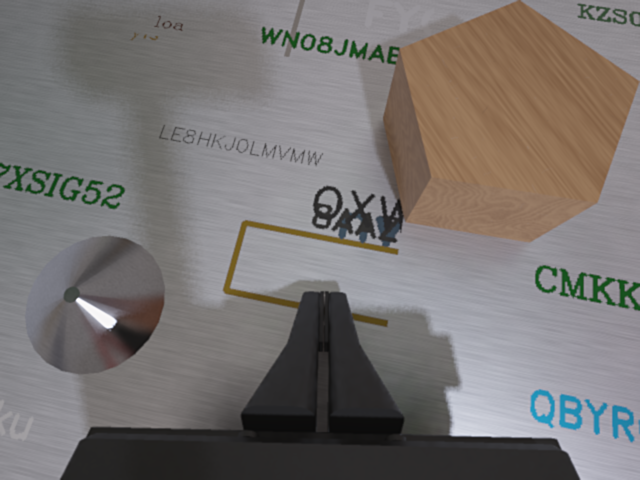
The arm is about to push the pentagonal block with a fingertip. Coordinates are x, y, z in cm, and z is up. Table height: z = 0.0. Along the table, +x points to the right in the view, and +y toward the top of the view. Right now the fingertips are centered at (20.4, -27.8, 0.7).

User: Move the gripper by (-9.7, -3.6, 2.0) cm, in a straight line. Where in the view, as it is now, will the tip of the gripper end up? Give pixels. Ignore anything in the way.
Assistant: (3, 403)

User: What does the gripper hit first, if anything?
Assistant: Nothing

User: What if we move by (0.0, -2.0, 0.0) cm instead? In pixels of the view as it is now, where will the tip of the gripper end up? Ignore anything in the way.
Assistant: (324, 349)

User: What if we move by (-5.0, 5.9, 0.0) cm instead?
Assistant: (207, 156)

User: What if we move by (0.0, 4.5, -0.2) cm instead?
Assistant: (324, 188)
